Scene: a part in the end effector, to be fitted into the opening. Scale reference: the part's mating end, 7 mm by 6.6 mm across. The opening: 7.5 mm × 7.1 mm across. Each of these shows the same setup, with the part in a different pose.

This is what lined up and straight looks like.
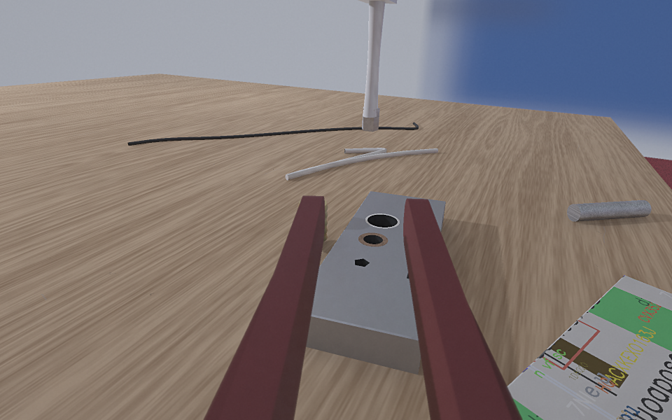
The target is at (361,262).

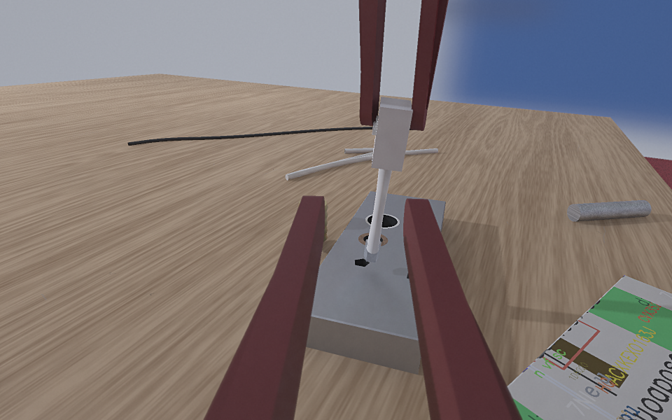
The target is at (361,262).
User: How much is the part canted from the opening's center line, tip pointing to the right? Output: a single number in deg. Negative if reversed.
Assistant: -4

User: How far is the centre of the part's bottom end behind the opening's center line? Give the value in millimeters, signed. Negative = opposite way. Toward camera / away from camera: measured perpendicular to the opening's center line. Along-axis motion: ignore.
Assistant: -5.2

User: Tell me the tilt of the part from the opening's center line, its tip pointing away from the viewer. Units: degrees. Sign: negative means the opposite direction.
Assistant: 4

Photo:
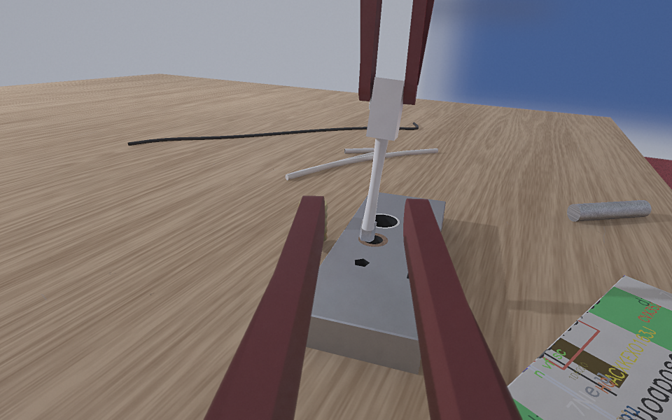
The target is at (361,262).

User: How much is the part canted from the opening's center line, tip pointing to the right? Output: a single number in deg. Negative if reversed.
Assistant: -5

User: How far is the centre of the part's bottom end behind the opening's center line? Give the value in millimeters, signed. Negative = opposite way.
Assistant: -0.3

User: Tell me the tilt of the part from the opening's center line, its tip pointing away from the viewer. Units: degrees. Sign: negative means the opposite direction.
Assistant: -7

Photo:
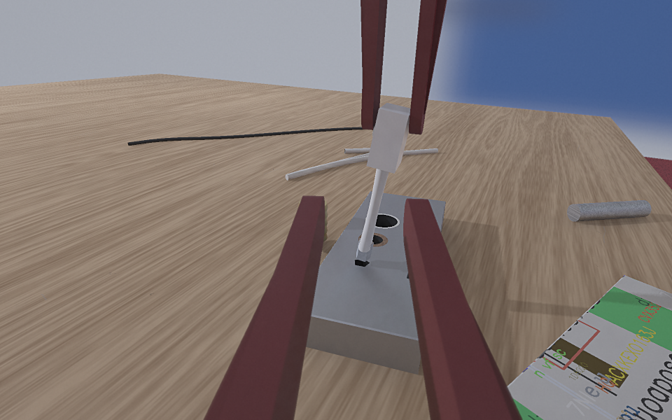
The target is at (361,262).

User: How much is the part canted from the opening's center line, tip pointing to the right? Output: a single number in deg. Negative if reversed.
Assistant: -8

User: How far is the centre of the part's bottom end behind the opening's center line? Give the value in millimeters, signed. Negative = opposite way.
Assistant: 0.0

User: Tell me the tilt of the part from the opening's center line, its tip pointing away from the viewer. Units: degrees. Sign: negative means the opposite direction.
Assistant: 2

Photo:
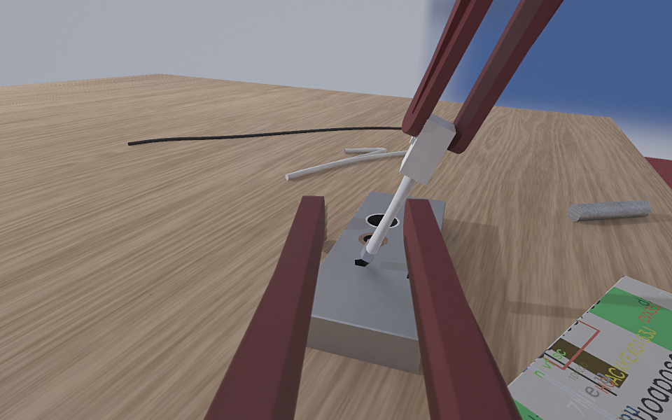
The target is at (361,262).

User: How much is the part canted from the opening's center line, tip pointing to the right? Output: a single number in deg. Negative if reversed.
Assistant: -21

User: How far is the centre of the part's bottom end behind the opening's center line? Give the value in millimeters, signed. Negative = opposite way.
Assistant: -1.0

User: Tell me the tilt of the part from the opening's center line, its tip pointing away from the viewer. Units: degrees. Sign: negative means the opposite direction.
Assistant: 3

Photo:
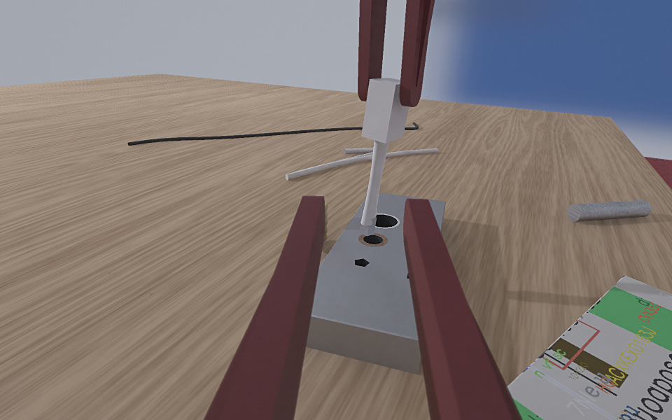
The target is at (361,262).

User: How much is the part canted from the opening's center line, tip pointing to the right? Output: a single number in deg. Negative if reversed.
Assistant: -5

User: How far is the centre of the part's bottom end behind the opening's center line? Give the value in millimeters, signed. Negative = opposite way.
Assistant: 8.1

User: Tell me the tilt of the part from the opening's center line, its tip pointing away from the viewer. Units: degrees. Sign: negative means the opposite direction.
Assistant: 1

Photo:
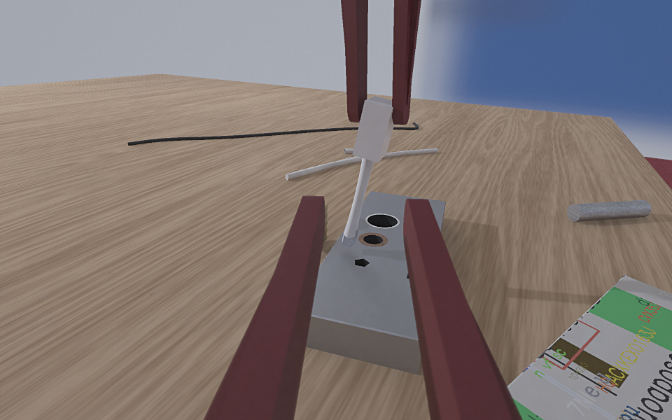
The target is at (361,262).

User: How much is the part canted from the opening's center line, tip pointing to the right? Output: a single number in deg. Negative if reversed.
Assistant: -10

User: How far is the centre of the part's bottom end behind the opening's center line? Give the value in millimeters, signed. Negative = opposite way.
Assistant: 10.7

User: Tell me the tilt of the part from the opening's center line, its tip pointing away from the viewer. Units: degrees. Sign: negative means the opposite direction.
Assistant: 2

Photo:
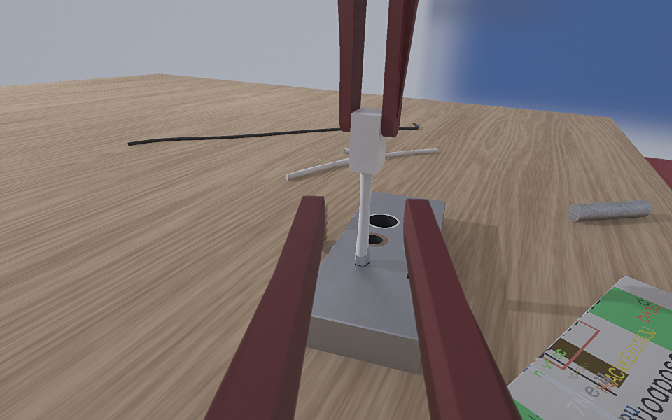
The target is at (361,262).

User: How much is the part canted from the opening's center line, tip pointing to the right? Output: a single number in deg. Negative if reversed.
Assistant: 0

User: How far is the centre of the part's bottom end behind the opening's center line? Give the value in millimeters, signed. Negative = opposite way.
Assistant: -0.2

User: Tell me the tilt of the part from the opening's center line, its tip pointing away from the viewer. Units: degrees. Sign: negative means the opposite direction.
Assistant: 0
